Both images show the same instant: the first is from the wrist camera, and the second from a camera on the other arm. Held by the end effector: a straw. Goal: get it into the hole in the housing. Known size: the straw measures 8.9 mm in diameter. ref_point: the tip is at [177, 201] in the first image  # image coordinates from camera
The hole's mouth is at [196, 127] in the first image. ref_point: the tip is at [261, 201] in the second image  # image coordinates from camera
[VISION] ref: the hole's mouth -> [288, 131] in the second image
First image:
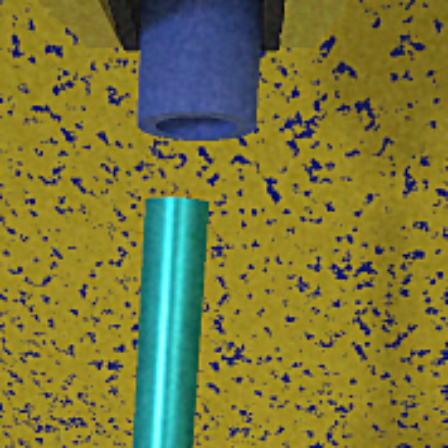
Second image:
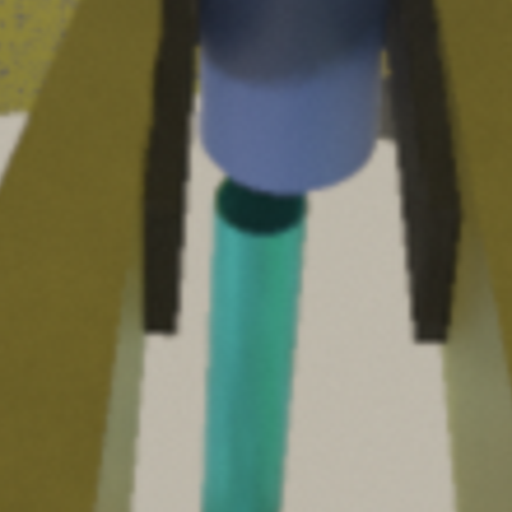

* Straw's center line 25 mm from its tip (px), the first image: [166, 385]
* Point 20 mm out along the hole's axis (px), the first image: [189, 281]
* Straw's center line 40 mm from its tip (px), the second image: [243, 468]
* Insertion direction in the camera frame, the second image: [0.02, -0.85, -0.52]
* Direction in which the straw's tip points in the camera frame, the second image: [0.04, -0.82, -0.56]
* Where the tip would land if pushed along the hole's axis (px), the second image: [263, 123]
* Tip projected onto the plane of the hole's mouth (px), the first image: [180, 128]

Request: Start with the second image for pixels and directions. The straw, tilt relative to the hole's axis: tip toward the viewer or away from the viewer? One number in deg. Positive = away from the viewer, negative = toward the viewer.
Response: -2.7

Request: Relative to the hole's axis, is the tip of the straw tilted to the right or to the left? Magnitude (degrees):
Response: Right, 1.2°
